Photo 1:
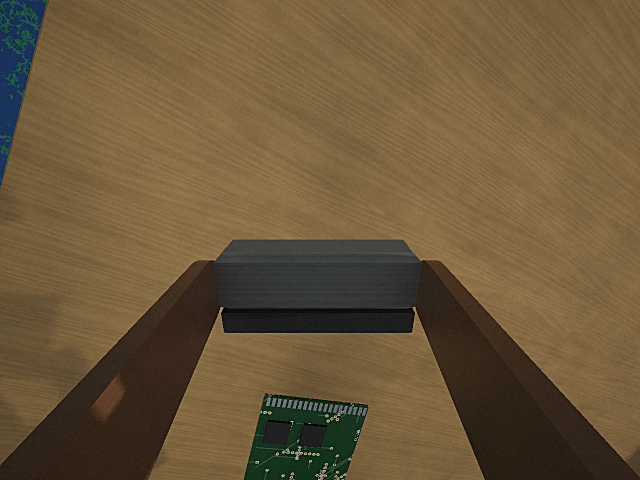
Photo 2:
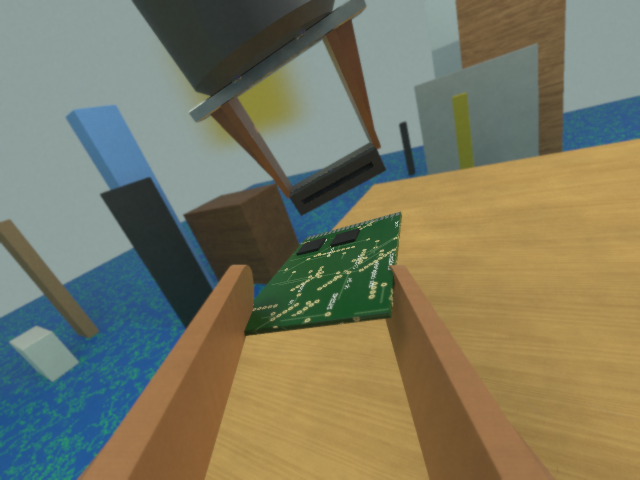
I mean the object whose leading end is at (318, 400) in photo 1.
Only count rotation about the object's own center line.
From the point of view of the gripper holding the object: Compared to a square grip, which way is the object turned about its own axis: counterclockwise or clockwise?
Counterclockwise
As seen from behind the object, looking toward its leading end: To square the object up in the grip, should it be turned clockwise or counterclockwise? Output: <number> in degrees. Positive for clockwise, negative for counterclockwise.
22
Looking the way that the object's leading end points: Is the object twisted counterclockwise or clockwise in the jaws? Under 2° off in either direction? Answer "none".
Counterclockwise
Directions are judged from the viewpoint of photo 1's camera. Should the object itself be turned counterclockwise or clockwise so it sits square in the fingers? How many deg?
Counterclockwise, 22°
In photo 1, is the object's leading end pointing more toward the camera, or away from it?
Toward
